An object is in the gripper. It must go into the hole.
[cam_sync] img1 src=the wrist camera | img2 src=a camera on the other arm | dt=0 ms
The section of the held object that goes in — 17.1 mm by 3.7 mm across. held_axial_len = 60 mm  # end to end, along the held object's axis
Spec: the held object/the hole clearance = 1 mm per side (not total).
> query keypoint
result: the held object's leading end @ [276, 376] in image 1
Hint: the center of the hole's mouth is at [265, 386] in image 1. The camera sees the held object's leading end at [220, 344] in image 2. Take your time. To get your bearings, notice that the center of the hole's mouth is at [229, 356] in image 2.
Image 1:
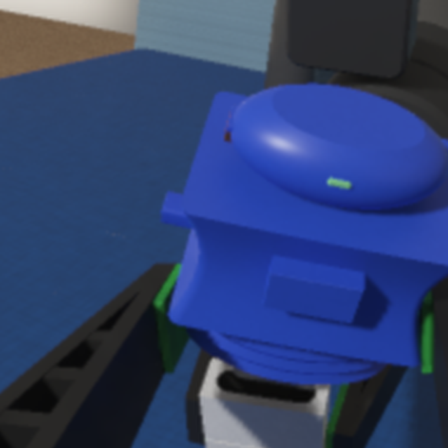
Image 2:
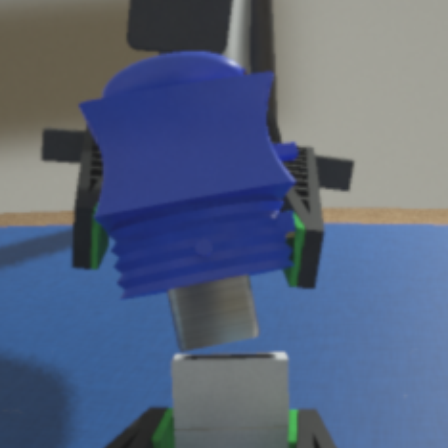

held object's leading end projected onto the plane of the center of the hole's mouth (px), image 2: [220, 357]
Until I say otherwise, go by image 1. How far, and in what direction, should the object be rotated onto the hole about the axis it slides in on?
5 degrees clockwise
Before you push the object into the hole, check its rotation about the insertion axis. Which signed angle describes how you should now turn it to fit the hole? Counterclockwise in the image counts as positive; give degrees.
-5°
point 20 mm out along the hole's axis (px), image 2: [227, 258]
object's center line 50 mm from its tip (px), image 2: [176, 108]
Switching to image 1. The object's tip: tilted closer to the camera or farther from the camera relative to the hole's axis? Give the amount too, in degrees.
farther, 6°
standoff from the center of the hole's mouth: 0.27 cm
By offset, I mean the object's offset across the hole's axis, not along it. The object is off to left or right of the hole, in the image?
Right
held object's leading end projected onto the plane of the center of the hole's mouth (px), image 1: [276, 385]
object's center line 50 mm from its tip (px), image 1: [333, 171]
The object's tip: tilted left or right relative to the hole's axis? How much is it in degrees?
left, 9°
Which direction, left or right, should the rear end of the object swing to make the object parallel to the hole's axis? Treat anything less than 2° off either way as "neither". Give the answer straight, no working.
left
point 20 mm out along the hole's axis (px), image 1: [264, 311]
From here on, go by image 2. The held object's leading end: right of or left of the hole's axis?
left
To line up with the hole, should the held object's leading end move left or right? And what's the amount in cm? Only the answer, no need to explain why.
right, 0.19 cm
